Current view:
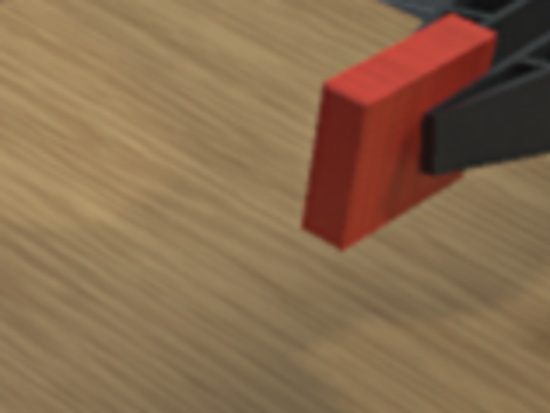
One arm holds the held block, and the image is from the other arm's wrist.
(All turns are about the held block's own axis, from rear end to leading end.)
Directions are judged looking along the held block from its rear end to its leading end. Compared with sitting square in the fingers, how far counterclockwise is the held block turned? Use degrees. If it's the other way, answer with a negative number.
13

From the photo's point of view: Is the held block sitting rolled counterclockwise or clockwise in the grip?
clockwise

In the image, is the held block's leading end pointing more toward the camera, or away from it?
toward

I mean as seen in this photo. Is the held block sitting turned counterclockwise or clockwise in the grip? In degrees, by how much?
13° clockwise
